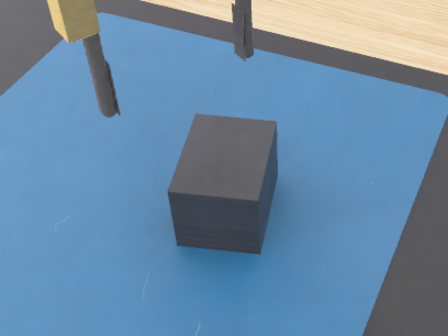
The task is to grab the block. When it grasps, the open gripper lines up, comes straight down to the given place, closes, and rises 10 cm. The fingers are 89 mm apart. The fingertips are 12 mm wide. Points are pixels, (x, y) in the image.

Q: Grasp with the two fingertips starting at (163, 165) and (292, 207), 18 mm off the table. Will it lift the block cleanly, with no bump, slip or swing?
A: Yes
